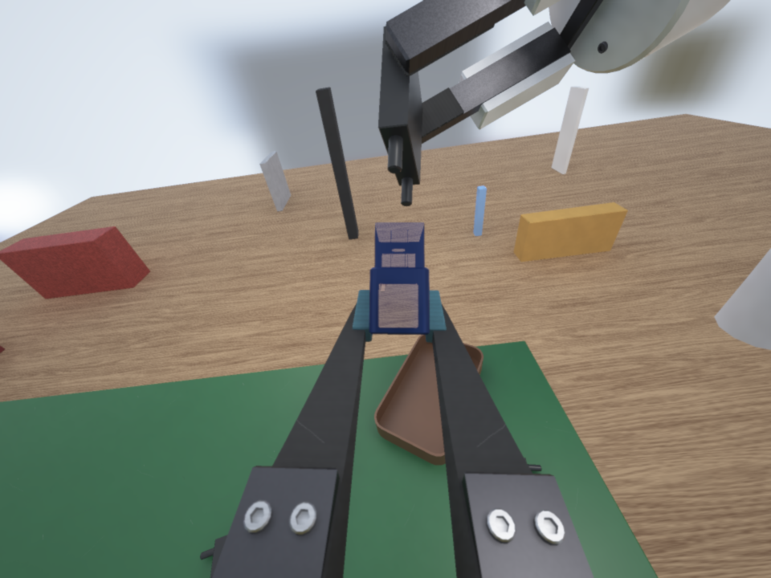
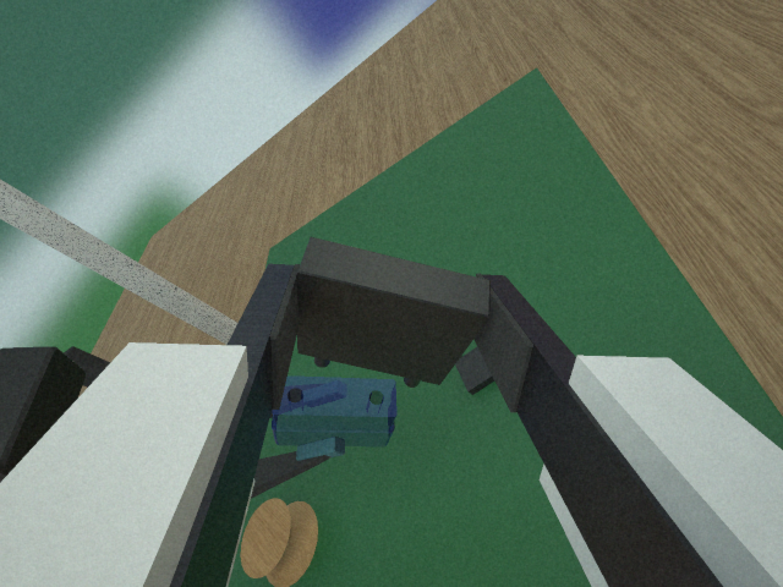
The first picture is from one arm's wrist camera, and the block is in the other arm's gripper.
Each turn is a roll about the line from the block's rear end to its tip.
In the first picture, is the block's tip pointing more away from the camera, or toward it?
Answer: Toward
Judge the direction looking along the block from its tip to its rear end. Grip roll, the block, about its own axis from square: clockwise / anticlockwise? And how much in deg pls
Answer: 11° anticlockwise
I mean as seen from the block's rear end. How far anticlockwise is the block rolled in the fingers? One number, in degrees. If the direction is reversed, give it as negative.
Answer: -11
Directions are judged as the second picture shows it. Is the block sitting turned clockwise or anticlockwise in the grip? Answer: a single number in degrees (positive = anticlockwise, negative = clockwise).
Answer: -11
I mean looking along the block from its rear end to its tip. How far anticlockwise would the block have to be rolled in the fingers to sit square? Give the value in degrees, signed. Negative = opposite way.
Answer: 11
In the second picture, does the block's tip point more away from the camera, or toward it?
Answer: Away
